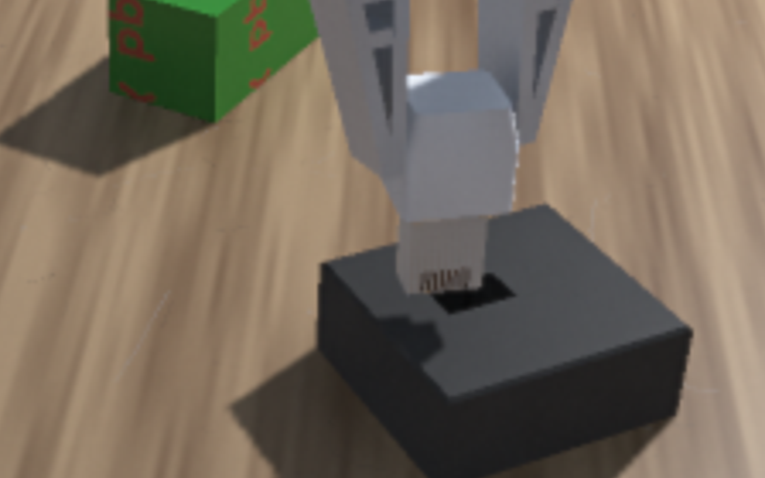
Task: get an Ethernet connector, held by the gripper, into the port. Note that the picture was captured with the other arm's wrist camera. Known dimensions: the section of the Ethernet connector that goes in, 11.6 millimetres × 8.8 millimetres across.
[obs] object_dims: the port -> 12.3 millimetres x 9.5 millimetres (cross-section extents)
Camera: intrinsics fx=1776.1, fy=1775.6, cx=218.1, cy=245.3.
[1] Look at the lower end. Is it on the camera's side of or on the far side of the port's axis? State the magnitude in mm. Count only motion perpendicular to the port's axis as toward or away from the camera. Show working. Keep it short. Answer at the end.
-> Lower end at (438,280), port at (471,293)
Gap along the axis ≈ 6.2 mm
Pushed straight in, it lands at (434,313)
Its miss has a component of 23.8 px towards the camera
Scale that way ≈ 3.71 px/mm
Offset = 23.8 / 3.71 = 6.4 mm
Answer: 6.4 mm to the camera's side

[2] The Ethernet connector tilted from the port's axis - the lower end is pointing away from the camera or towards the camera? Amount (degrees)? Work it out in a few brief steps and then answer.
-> If it were straight, the Ethernet connector would be seen about 55° from end-on
It's seen about 57° from end-on
Its top leans 57 - 55 = 2° away from the camera, so its lower end points towards the camera
Answer: 2 degrees towards

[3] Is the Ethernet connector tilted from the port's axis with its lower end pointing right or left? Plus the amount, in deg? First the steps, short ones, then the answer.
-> Lower end at (438,280)
30 mm back along its center line: (452,105)
If it were straight, that would be at (454,108)
The difference has a component of 2.0 px left
At about 7.03 px/mm, that's 2.0 / 7.03 = 0.3 mm
Its top leans asin(0.3 / 30) = 1° that way, so its lower end points right
Answer: 1 degree right

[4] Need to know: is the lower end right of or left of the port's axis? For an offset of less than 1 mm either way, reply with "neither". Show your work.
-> Lower end at (438,280), port at (471,293)
Gap along the axis ≈ 6.2 mm
Pushed straight in, it lands at (434,313)
Its miss has a component of 34.1 px left
Scale that way ≈ 6.48 px/mm
Offset = 34.1 / 6.48 = 5.3 mm
Answer: left

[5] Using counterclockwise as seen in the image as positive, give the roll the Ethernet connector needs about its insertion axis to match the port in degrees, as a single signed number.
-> 15

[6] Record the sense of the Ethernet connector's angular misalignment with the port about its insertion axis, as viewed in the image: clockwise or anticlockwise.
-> clockwise
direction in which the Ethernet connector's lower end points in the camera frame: [0.00, 0.85, 0.53]
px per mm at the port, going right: 6.4
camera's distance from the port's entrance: 28.2 cm
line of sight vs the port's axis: 55 degrees
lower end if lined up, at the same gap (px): (474,260)
